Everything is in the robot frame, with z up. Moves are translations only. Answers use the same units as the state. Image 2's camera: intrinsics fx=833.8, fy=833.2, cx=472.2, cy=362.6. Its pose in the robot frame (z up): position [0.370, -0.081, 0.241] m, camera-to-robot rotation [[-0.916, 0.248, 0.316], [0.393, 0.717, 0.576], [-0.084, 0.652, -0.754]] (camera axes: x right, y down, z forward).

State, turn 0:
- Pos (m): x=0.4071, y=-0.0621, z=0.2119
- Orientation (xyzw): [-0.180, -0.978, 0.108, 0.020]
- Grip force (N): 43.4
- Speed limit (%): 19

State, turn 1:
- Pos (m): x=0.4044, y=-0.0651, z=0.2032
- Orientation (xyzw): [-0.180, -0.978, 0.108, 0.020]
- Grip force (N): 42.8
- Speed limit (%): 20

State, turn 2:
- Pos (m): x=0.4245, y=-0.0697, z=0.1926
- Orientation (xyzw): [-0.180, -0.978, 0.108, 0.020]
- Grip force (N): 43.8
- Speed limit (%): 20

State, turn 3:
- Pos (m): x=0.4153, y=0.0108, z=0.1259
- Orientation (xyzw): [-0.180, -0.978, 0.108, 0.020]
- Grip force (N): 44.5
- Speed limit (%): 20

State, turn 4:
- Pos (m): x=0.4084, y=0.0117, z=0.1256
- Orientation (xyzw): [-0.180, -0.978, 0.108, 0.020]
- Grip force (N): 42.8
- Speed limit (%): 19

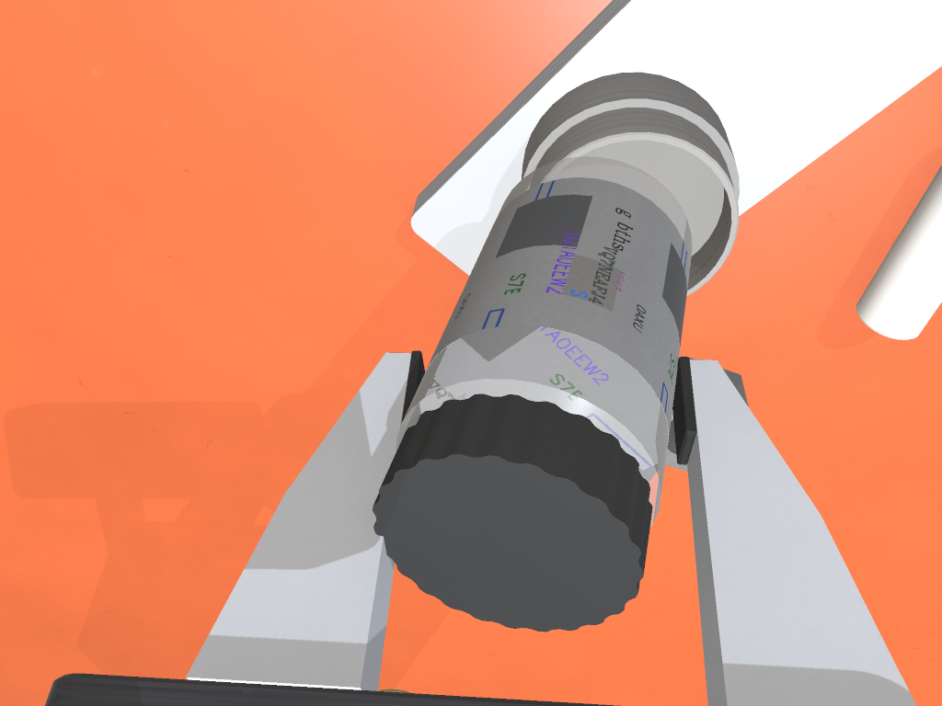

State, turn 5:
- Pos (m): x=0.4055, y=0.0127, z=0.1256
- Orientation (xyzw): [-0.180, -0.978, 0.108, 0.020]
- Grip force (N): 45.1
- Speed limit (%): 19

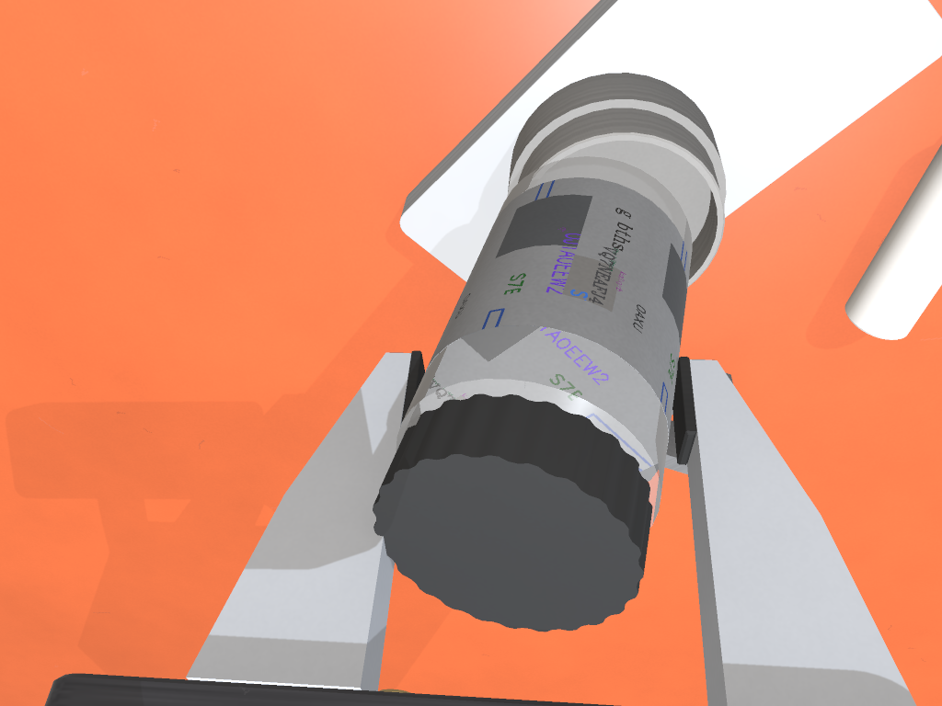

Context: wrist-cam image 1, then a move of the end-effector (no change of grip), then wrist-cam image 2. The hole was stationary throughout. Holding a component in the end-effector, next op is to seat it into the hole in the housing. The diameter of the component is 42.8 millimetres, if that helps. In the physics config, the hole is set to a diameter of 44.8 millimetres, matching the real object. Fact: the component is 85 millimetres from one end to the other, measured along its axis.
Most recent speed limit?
19%
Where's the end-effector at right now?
x=0.4055, y=0.0127, z=0.1256
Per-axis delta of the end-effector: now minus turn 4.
x=-0.0029, y=0.0010, z=0.0000
